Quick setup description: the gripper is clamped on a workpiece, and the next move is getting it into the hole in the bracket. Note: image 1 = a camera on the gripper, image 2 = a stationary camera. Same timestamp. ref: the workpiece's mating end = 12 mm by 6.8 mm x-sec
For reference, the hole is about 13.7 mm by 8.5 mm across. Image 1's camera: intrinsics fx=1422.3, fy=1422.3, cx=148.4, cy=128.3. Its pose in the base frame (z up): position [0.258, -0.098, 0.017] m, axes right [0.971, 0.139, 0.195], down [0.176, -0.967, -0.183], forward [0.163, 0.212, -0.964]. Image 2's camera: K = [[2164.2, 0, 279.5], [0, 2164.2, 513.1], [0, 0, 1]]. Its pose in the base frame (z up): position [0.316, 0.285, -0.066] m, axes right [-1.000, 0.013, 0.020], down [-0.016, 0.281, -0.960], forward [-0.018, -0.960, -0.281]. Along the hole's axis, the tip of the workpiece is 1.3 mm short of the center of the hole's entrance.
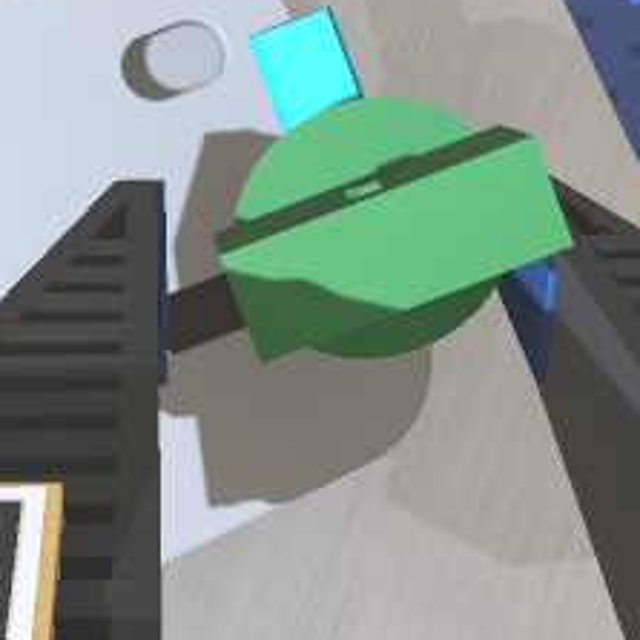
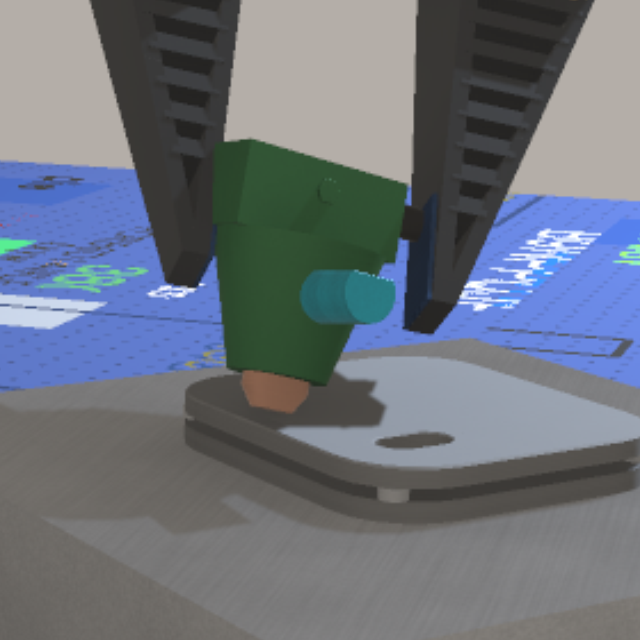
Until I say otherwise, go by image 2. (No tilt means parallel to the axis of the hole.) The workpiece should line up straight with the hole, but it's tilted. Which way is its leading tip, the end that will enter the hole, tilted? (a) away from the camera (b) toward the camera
b
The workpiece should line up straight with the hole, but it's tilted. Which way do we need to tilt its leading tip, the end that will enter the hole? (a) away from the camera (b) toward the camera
a
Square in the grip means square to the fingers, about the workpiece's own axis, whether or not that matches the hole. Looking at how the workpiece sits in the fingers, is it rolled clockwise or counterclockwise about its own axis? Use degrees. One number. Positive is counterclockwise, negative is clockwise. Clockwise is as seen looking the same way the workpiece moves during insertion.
21
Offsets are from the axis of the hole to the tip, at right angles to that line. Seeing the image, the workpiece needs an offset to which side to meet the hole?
The right
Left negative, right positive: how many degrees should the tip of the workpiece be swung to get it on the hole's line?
8°
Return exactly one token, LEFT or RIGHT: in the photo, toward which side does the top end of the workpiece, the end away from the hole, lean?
RIGHT
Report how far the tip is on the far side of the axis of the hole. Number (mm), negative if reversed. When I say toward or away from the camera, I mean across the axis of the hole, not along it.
13
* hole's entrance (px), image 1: (175, 58)
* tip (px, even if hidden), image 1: (339, 195)
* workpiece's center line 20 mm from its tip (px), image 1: (363, 218)
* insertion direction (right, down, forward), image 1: [-0.19, 0.18, 0.96]
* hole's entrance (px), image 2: (413, 440)
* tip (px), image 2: (271, 409)
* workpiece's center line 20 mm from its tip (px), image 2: (291, 291)
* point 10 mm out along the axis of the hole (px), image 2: (415, 379)
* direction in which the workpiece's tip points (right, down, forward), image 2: [-0.17, 0.99, -0.02]
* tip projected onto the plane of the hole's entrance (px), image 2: (271, 417)
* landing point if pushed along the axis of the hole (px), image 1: (336, 196)
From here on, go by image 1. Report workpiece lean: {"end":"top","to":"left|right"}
{"end":"top","to":"left"}
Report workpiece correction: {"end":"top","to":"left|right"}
{"end":"top","to":"right"}
